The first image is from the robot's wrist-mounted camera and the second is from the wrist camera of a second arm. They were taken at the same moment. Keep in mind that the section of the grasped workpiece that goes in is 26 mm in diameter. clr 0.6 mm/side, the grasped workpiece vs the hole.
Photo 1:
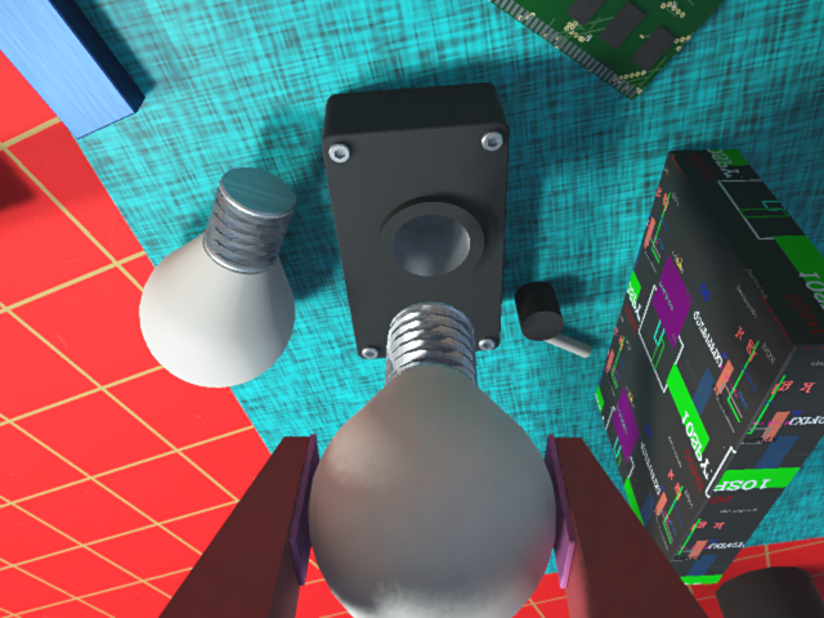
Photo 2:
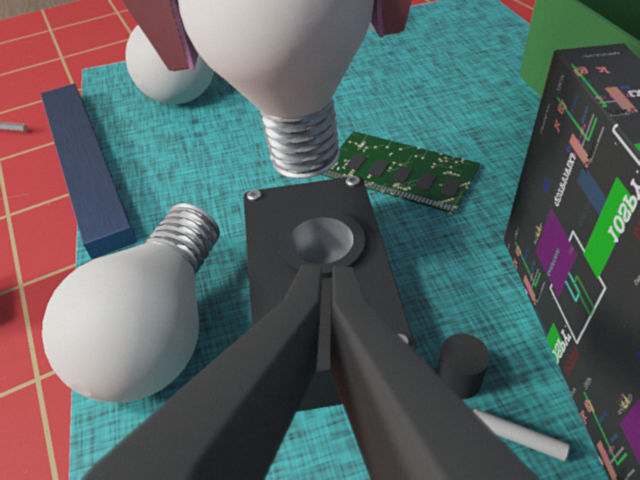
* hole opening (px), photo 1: (431, 246)
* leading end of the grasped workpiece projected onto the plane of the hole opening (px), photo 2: (314, 238)
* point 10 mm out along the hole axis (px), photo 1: (433, 264)
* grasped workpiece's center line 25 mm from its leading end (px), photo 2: (295, 98)
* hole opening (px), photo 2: (321, 239)
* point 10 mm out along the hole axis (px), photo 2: (319, 223)
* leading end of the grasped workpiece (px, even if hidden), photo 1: (431, 331)
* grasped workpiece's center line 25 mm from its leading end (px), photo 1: (431, 396)
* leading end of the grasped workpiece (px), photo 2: (306, 158)

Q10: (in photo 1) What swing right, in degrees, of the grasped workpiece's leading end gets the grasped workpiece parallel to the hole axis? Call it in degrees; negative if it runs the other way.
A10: -3.5

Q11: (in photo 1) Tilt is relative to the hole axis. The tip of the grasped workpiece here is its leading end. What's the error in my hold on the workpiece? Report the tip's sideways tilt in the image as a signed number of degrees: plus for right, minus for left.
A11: 3.5°
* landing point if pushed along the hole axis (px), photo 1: (422, 243)
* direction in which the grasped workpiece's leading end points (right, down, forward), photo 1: [0.02, -0.67, 0.74]

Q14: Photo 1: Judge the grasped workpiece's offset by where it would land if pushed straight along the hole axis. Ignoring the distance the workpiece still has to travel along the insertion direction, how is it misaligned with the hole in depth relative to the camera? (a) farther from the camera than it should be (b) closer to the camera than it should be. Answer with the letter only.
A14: b

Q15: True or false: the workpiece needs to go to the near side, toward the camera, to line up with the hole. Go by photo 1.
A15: False

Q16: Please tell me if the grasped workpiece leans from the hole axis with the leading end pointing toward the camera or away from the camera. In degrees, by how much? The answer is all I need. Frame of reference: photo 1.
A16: 1.4° away

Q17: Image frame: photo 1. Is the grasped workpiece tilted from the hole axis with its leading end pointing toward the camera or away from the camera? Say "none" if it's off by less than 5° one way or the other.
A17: none

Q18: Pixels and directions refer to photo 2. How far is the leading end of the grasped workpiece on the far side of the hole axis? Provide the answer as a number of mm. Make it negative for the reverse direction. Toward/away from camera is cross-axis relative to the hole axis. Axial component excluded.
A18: +1.3

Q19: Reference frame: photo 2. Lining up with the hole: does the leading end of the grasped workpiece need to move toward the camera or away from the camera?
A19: toward

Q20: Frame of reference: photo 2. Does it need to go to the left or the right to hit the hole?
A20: right

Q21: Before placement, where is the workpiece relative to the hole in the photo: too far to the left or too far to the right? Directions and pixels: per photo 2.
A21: It's too far to the left.
